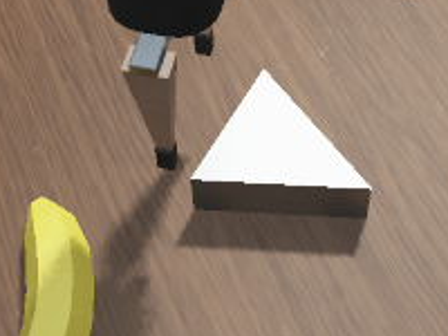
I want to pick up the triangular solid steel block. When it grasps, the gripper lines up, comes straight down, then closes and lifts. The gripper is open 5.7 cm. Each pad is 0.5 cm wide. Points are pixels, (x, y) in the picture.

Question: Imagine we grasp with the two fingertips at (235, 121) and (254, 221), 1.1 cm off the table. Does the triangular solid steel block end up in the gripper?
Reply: No.
